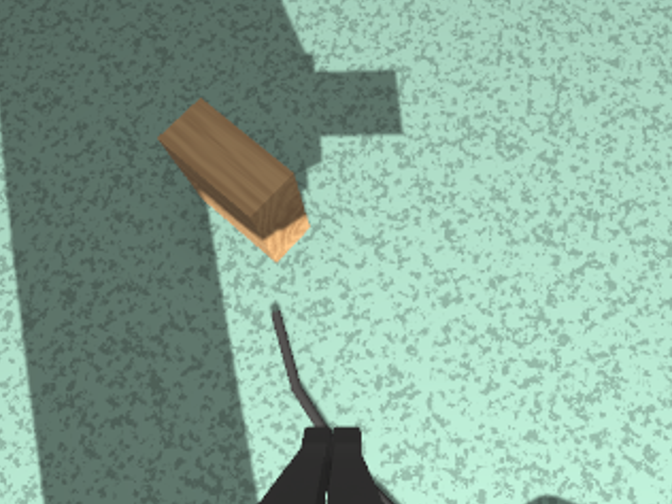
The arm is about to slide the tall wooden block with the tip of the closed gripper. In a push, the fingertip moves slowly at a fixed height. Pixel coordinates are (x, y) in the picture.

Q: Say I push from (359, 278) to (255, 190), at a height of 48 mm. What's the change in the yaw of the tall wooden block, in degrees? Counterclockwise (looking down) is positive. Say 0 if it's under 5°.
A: 0
